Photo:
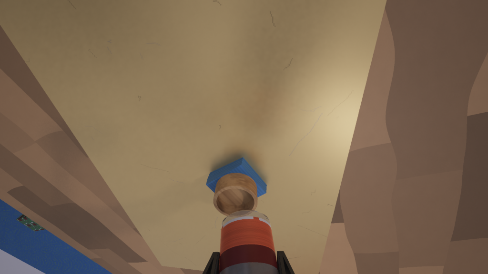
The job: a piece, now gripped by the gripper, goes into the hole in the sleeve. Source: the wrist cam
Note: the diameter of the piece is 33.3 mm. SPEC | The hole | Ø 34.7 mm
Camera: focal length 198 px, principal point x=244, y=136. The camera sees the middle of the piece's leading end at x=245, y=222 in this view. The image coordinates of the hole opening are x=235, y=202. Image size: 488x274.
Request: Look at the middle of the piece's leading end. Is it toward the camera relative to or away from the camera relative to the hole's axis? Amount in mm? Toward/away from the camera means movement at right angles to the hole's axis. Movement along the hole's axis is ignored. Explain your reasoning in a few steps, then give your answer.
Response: Leading end at x=245, y=222, hole at x=235, y=202
Gap along the axis ≈ 37.9 mm
Pushed straight in, it lands at x=246, y=184
Its miss has a component of 18.8 px toward the camera
Scale that way ≈ 0.83 px/mm
Offset = 18.8 / 0.83 = 22.7 mm
Answer: 22.7 mm toward
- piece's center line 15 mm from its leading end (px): x=247, y=244
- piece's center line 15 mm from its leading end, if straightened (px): x=245, y=243
